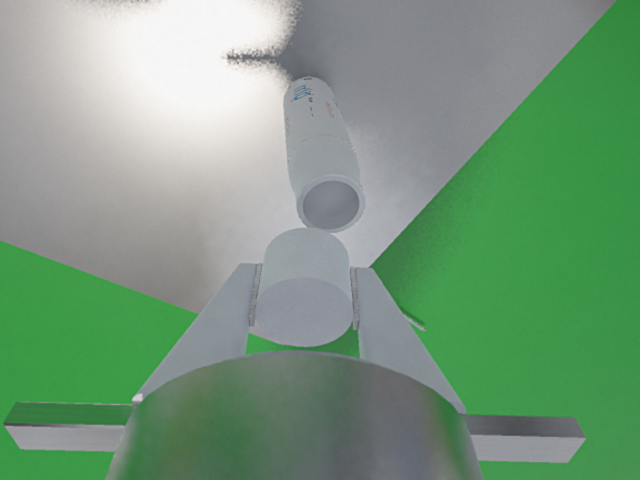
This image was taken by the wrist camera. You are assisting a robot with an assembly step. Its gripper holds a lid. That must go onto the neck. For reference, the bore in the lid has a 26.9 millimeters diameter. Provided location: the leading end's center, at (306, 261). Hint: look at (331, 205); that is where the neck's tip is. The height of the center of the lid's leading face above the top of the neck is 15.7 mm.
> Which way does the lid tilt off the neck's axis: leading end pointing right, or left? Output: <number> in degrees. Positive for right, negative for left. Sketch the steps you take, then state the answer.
Leading end at (306, 261)
20 mm back along its center line: (304, 301)
If it were straight, that would be at (310, 301)
The difference has a component of 5.8 px left
At about 3.15 px/mm, that's 5.8 / 3.15 = 1.8 mm
Its rear end leans asin(1.8 / 20) = 5° that way, so its leading end points right
Final answer: 5

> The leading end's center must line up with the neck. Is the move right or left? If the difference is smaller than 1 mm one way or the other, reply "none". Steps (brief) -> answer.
Leading end at (306, 261), neck at (331, 205)
Gap along the axis ≈ 15.7 mm
Pushed straight on, it lands at (303, 235)
Its miss has a component of 31.9 px left
Scale that way ≈ 2.65 px/mm
Offset = 31.9 / 2.65 = 12.0 mm
Final answer: Right

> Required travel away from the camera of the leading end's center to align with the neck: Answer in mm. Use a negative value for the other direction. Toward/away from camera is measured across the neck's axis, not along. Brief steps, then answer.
Leading end at (306, 261), neck at (331, 205)
Gap along the axis ≈ 15.7 mm
Pushed straight on, it lands at (303, 235)
Its miss has a component of 25.2 px farther from the camera
Scale that way ≈ 2.19 px/mm
Offset = 25.2 / 2.19 = 11.5 mm
Final answer: -11.5
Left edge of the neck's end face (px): (298, 211)
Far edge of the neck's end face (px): (334, 232)
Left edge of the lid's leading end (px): (264, 265)
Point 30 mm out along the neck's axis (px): (342, 256)
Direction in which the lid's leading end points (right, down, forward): [0.00, -0.59, 0.81]
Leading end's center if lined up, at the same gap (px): (336, 230)
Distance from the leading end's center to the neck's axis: 16.7 mm
